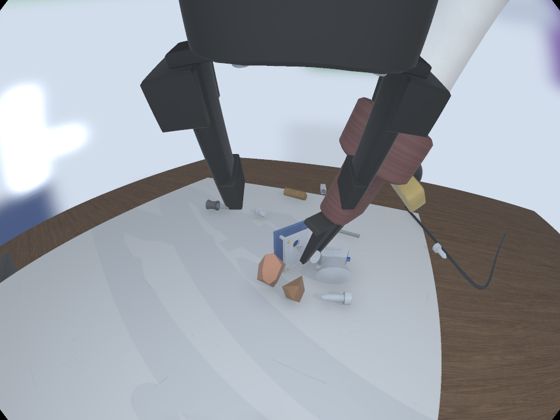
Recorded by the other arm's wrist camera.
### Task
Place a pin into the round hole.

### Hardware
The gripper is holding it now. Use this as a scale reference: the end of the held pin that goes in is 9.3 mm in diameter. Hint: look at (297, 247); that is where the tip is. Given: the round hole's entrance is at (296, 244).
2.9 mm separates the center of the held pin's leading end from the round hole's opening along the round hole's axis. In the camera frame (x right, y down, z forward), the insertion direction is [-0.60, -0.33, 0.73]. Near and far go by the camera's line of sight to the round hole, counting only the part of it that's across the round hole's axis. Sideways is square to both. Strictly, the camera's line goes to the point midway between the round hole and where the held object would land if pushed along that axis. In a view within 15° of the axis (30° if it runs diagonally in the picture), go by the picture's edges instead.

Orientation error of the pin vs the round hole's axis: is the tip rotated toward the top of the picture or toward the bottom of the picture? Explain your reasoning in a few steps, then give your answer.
Tip at (297, 247)
30 mm back along its center line: (312, 255)
If it were straight, that would be at (312, 257)
The difference has a component of 1.8 px toward the top of the picture
At about 0.78 px/mm, that's 1.8 / 0.78 = 2.3 mm
Its rear end leans asin(2.3 / 30) = 4° that way, so its tip points toward the bottom of the picture
Final answer: Down
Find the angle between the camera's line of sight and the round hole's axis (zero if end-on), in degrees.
52
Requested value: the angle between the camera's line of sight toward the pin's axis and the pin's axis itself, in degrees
45
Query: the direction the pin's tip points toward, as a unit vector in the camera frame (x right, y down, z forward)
[-0.56, -0.20, 0.81]
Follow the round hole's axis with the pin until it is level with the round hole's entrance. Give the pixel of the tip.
(296, 246)
